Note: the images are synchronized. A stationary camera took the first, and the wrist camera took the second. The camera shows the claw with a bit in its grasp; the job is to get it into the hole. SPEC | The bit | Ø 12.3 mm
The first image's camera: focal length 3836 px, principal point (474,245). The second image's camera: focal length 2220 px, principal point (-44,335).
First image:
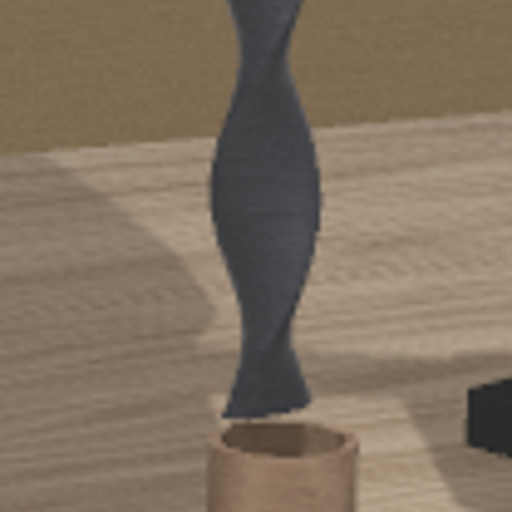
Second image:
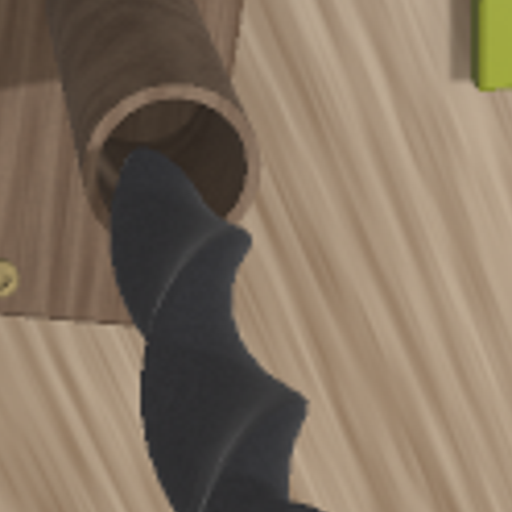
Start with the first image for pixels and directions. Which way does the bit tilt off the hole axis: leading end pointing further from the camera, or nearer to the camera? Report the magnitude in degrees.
0 degrees
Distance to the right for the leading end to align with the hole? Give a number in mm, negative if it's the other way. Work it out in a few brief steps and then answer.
Leading end at (267,409), hole at (283,439)
Gap along the axis ≈ 3.3 mm
Pushed straight in, it lands at (266,438)
Its miss has a component of 16.8 px to the left
Scale that way ≈ 9.09 px/mm
Offset = 16.8 / 9.09 = 1.8 mm
=> 1.8
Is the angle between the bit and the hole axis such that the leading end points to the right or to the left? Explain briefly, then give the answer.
Leading end at (267,409)
30 mm back along its center line: (264,141)
If it were straight, that would be at (273,141)
The difference has a component of 9.2 px to the left
At about 9.25 px/mm, that's 9.2 / 9.25 = 1.0 mm
Its rear end leans asin(1.0 / 30) = 2° that way, so its leading end points to the right
=> right
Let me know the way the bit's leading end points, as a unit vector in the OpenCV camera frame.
[0.00, 0.98, 0.21]
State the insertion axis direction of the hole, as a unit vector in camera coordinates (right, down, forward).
[-0.03, 0.98, 0.22]
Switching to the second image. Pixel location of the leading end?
(168,202)
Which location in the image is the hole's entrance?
(172,171)
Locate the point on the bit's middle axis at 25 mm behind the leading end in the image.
(199,318)
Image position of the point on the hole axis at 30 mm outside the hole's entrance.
(213,297)
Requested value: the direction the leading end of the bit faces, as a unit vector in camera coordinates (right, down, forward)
[-0.01, -0.43, 0.90]
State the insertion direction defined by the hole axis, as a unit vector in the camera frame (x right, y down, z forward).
[-0.02, -0.40, 0.92]
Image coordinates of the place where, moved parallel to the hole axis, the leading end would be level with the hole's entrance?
(164,189)
